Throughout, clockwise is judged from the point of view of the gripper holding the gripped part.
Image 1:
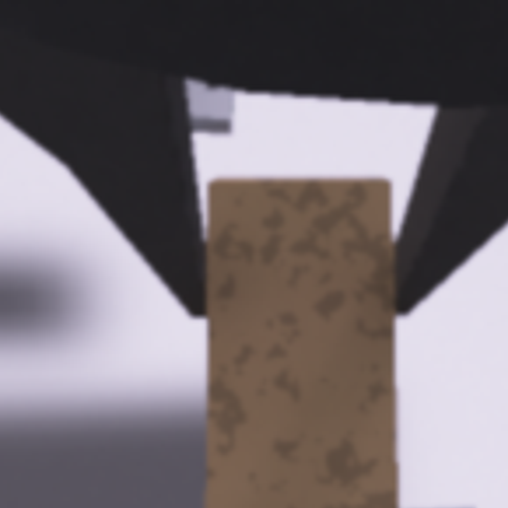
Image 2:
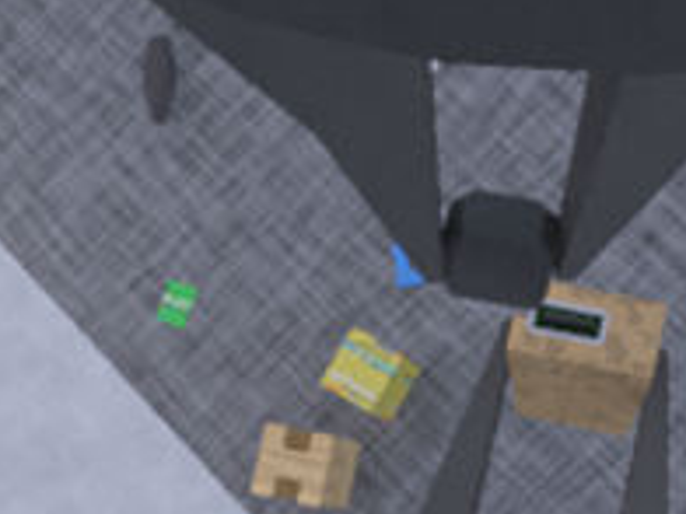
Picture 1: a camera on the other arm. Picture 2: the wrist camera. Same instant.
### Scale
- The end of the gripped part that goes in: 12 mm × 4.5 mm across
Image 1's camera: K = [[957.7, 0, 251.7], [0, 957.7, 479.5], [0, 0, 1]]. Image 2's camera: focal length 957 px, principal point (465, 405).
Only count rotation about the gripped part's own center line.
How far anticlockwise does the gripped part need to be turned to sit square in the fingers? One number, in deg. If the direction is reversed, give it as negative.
12.2
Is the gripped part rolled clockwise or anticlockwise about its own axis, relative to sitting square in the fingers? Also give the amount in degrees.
12.2 degrees clockwise
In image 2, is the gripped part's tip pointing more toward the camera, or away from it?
away
